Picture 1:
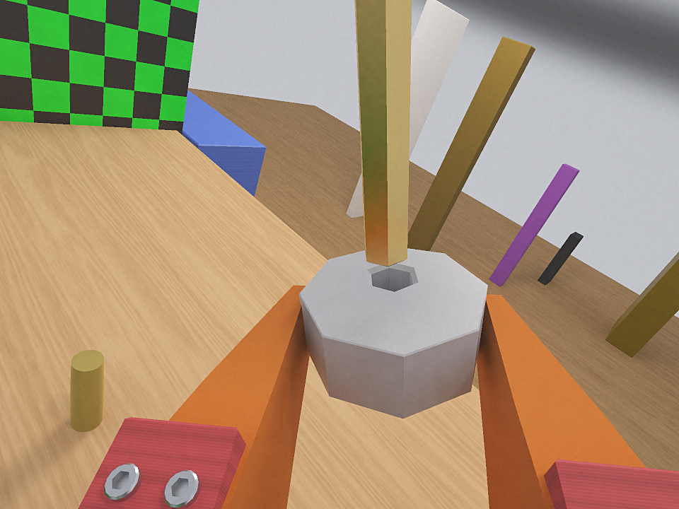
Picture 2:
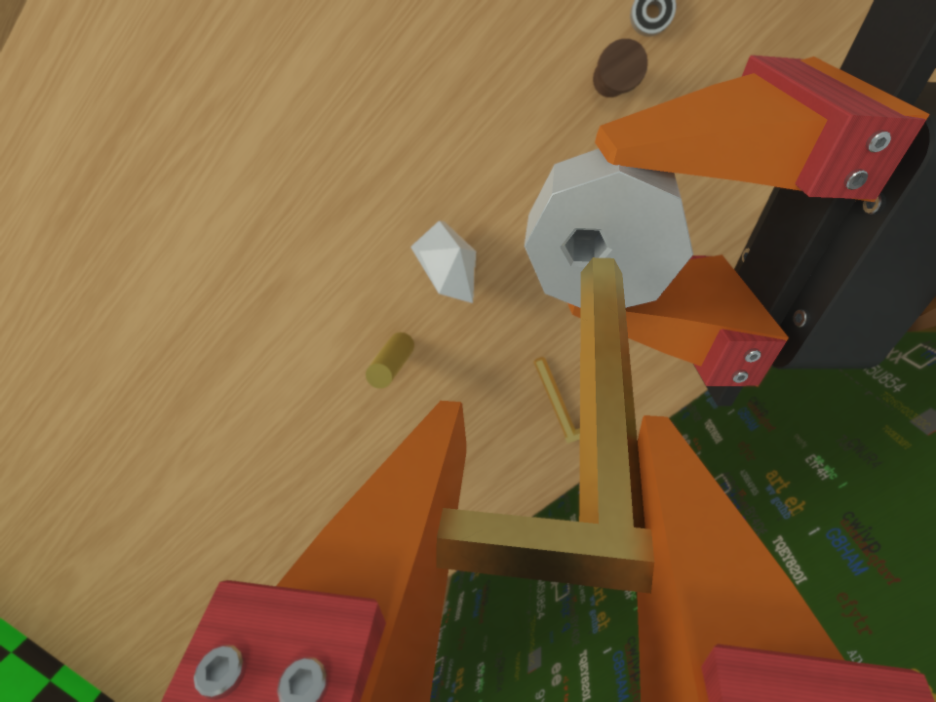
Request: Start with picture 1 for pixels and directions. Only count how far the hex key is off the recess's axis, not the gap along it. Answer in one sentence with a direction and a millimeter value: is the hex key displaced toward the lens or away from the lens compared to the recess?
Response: It is displaced 3.9 mm toward the lens.
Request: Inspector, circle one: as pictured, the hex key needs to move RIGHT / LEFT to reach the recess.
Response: Right
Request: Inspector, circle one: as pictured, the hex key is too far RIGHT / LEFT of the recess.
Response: Left
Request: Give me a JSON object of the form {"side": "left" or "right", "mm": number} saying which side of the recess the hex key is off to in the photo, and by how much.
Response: {"side": "left", "mm": 1.3}
